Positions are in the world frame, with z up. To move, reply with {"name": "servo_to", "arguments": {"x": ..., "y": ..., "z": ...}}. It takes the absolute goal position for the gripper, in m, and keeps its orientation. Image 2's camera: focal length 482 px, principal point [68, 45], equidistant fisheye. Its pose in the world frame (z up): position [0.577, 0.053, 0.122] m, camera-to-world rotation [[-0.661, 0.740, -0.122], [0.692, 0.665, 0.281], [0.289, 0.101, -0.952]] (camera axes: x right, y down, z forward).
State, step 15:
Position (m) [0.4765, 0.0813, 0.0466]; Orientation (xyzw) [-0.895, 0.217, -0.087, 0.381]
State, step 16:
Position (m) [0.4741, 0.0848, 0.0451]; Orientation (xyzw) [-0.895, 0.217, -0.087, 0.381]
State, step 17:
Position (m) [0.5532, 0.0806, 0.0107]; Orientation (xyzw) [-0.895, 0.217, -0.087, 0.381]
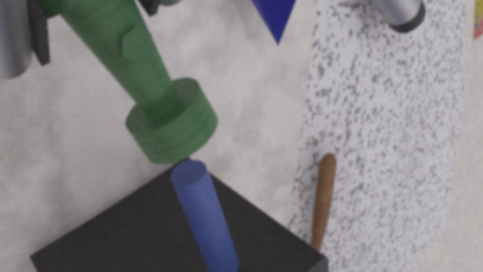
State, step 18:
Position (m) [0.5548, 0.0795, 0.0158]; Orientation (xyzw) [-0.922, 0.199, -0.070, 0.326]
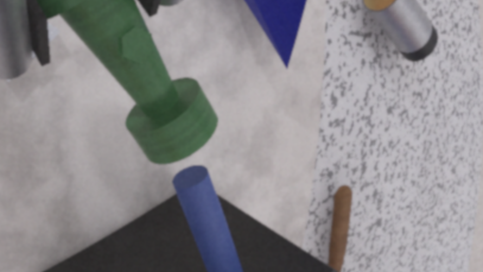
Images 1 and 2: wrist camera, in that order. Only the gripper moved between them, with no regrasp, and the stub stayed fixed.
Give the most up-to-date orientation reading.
[-0.922, 0.199, -0.070, 0.326]
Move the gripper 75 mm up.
{"name": "servo_to", "arguments": {"x": 0.5548, "y": 0.0795, "z": 0.0908}}
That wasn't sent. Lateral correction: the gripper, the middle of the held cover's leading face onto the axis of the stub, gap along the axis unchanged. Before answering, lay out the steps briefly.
Now at [0.5548, 0.0795, 0.0158]
Move by [0.0011, -0.0004, -0.0018]
x: 0.5548 + 0.0011 = 0.5559
y: 0.0795 - 0.0004 = 0.0791
z: 0.0158 - 0.0018 = 0.0140
=> {"name": "servo_to", "arguments": {"x": 0.5559, "y": 0.0791, "z": 0.0140}}
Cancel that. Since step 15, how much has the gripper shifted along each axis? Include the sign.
[0.0783, -0.0018, -0.0308]
